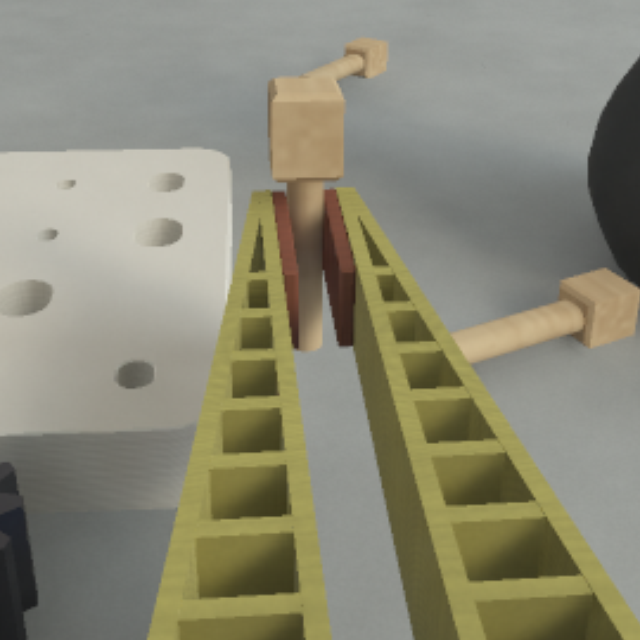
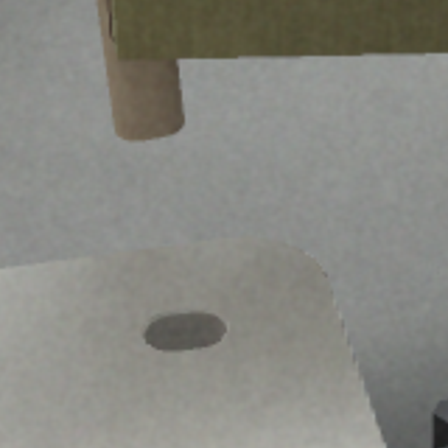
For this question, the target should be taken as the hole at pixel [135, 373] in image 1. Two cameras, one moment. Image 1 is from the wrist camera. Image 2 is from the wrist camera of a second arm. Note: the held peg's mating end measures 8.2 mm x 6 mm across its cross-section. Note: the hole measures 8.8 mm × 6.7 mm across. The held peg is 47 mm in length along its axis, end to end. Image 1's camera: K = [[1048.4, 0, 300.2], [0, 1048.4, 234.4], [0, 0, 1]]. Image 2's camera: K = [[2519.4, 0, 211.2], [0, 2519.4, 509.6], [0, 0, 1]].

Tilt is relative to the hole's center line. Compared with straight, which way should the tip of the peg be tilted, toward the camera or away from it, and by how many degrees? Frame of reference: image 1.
Away from the camera, 2°

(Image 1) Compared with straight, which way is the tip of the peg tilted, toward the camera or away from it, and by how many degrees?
Toward the camera, 2°

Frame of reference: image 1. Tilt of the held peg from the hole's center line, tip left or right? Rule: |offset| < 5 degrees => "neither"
neither
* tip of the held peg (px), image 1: x=304, y=340
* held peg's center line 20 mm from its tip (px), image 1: x=304, y=237
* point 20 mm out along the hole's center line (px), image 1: x=126, y=276
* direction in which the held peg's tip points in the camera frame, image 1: [0.00, 0.91, 0.41]
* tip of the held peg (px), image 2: x=149, y=125
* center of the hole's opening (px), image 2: x=185, y=329
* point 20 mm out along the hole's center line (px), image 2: x=173, y=171
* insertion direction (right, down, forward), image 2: [0.05, 0.76, 0.65]
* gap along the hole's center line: 6.6 mm
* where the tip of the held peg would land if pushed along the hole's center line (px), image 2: x=153, y=174
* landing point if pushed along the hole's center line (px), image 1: x=304, y=371
